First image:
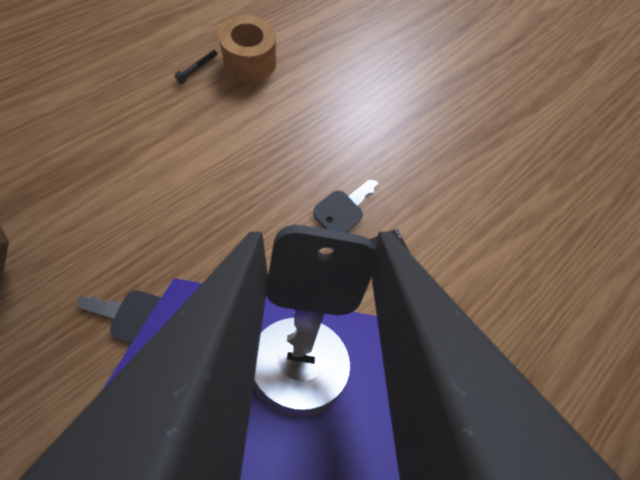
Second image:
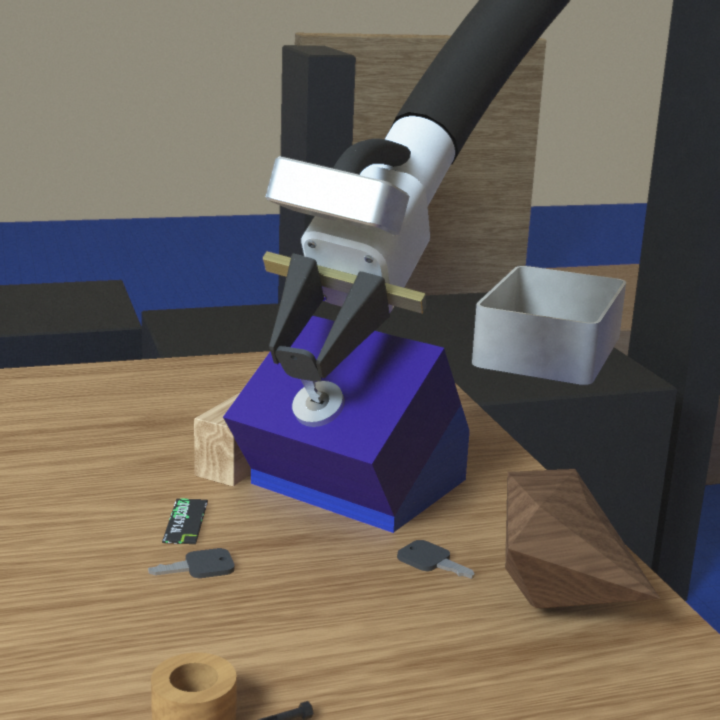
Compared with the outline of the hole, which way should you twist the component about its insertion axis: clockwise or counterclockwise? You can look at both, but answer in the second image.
Twist it clockwise.
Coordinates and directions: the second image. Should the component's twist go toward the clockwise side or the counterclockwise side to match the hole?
clockwise
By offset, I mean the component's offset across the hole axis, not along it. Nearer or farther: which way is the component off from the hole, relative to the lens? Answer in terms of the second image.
Nearer
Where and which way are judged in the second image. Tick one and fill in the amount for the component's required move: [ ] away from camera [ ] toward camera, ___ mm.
Away from camera, 1 mm
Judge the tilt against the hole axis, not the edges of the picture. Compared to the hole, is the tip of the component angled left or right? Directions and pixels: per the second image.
Right.
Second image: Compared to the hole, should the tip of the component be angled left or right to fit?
Left.
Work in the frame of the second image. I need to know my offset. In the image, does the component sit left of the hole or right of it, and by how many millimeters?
Right of it, 1 mm
